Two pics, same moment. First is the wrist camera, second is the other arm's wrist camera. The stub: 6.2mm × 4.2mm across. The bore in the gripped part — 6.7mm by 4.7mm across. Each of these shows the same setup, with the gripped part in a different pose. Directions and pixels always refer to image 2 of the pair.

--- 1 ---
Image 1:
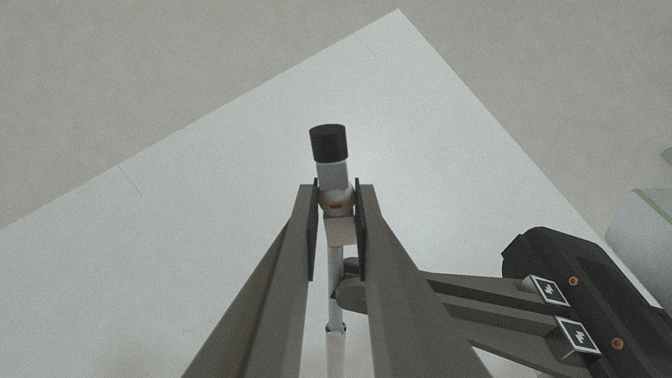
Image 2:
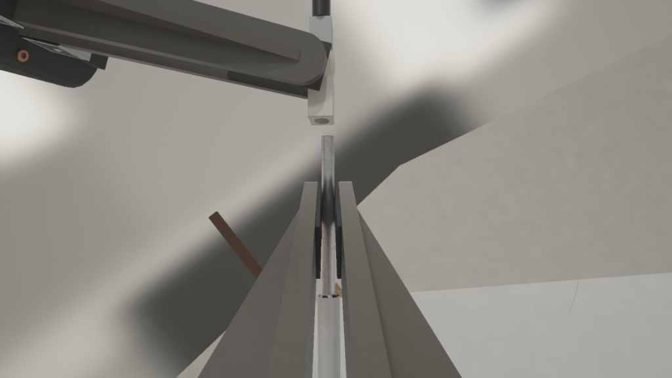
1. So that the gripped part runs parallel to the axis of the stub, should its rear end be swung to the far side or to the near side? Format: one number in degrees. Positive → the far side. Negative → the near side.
-6
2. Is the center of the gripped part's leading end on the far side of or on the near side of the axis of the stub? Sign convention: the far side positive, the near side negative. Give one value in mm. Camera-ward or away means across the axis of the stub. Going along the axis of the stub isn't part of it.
-2.2
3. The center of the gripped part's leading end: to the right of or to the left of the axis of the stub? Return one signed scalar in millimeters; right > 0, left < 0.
-2.0
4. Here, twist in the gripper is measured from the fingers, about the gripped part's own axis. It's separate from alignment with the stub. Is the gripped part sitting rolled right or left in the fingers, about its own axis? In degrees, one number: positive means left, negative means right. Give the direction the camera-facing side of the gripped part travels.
0
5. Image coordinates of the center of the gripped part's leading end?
x=321, y=121
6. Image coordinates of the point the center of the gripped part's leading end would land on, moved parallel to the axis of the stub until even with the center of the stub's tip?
x=321, y=135
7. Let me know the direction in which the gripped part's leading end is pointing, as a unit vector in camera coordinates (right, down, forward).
[0.01, 0.99, -0.11]

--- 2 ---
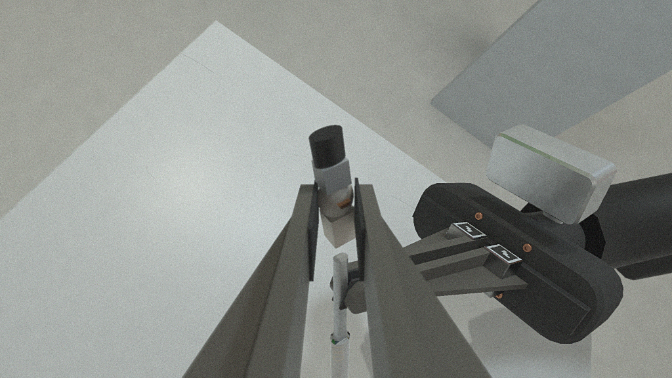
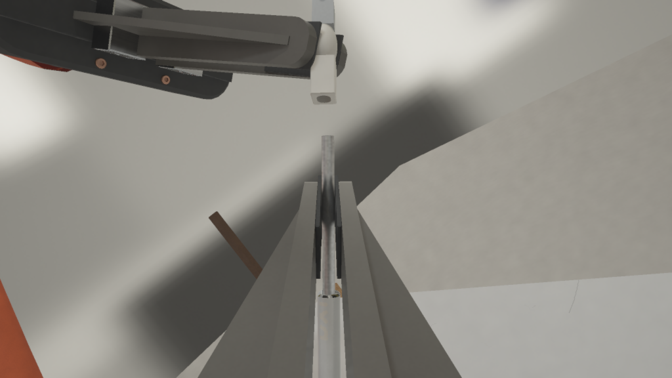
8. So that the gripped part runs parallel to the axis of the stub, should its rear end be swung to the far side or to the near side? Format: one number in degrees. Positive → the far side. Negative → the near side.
-8
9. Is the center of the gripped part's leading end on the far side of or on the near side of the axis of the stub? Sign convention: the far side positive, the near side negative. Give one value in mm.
0.5
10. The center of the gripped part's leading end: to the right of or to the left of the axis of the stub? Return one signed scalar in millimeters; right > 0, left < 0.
-1.3
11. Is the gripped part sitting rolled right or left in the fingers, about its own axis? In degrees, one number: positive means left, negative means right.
-32
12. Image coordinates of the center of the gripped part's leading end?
x=323, y=99
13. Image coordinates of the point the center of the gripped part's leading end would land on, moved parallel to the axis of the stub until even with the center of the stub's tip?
x=324, y=136
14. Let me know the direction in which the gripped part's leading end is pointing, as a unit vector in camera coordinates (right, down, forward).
[0.00, 0.99, -0.14]

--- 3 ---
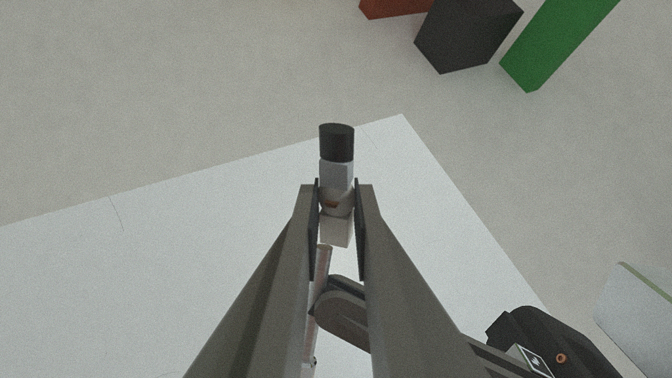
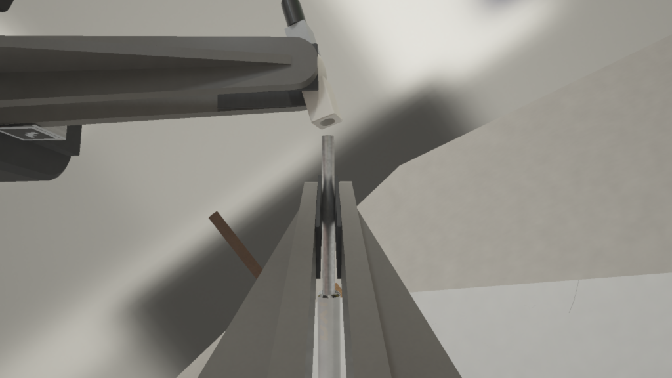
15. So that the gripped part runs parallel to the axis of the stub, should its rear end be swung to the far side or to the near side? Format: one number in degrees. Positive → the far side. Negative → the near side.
-10
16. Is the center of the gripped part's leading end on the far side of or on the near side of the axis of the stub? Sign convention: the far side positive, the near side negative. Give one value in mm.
-3.7
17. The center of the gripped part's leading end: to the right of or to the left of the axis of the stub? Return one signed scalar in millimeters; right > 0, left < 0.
-0.1
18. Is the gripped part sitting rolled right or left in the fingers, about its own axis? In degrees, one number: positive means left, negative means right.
17
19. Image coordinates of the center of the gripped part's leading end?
x=327, y=122
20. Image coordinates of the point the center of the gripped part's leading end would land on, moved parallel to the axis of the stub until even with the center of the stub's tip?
x=327, y=134
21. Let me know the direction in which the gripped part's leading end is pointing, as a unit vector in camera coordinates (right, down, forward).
[0.29, 0.94, -0.16]

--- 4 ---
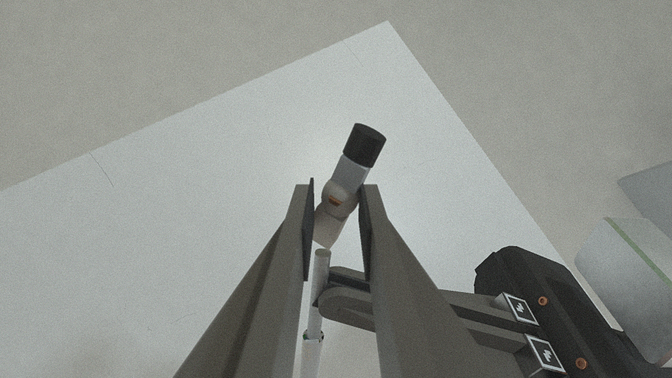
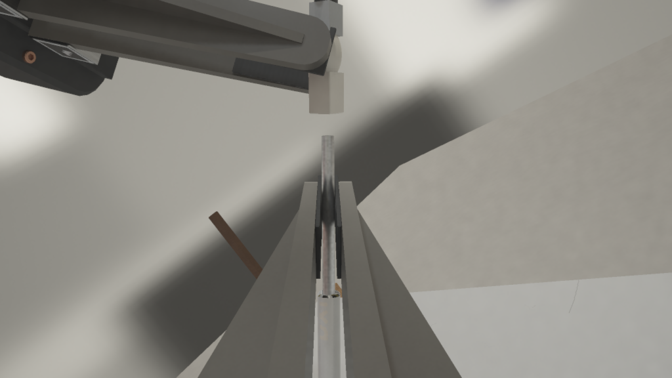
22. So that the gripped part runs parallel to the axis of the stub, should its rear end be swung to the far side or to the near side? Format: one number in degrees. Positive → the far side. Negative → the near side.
15
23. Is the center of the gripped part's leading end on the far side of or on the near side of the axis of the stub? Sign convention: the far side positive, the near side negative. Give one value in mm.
1.4
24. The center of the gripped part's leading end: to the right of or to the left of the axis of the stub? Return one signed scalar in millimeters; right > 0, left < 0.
-0.3
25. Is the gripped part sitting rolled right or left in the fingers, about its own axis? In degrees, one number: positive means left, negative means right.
25
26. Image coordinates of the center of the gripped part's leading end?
x=326, y=113
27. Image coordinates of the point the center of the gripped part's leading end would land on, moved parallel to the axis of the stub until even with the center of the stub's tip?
x=326, y=137
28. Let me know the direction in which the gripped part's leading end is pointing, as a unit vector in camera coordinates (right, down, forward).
[0.00, 0.97, 0.25]

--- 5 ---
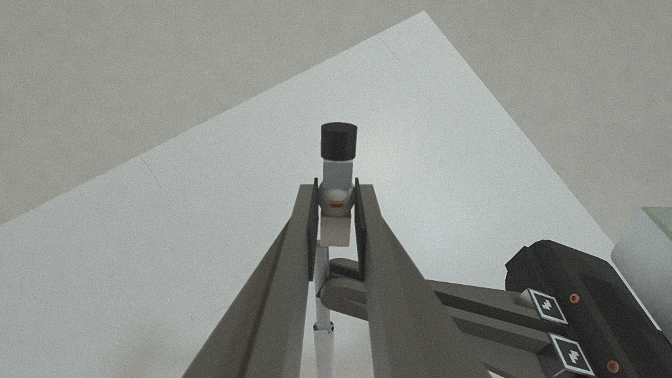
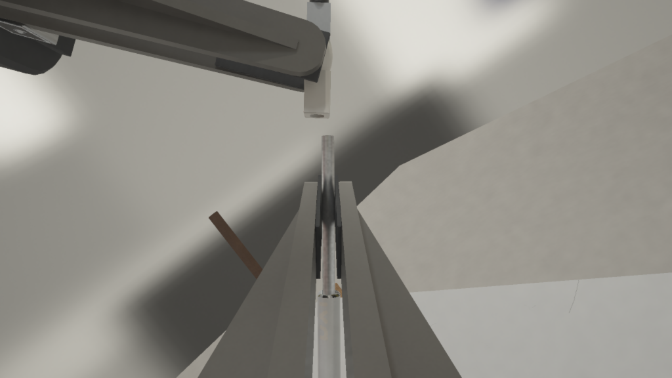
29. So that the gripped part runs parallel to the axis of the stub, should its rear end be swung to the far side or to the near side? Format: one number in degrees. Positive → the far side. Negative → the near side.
2
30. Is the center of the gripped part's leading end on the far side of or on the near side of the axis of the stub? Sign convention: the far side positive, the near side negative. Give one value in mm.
-5.3
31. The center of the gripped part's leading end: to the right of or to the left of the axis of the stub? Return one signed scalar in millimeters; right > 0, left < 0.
-3.5
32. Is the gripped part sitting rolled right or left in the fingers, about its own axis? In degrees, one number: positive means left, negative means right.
0
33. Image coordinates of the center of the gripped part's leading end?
x=317, y=116
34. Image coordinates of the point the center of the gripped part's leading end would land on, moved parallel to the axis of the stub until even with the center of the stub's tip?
x=317, y=134
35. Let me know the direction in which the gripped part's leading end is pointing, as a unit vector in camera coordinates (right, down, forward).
[-0.02, 1.00, 0.03]

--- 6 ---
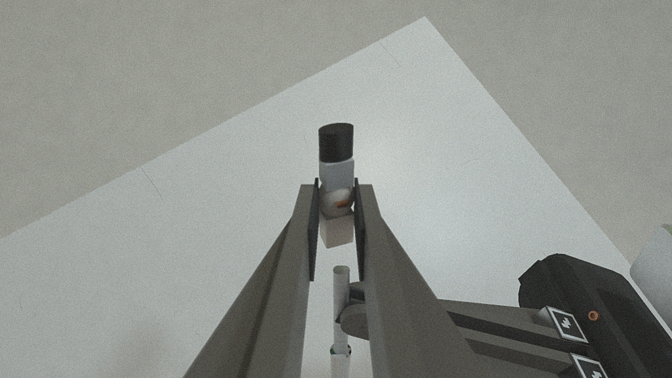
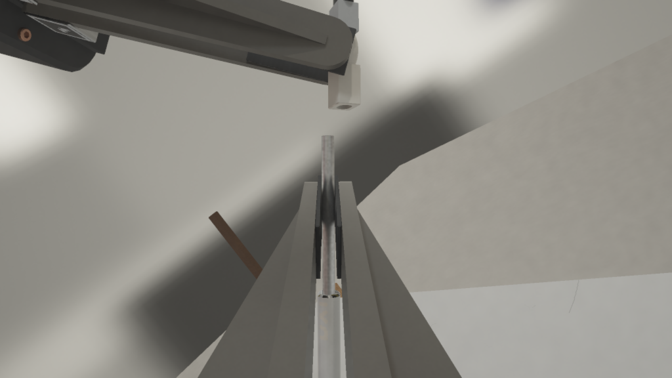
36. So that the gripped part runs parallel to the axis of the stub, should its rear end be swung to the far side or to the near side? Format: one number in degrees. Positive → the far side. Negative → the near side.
0
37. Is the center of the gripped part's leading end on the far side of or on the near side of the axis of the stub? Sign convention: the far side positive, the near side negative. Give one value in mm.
1.9
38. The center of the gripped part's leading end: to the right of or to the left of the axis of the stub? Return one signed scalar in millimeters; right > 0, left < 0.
5.6
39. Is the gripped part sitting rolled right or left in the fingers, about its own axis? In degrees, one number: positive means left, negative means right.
-20
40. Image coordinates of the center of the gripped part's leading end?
x=344, y=107
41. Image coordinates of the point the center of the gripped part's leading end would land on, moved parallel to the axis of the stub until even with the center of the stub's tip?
x=344, y=137
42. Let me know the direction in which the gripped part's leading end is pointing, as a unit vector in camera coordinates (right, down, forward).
[0.01, 1.00, -0.01]
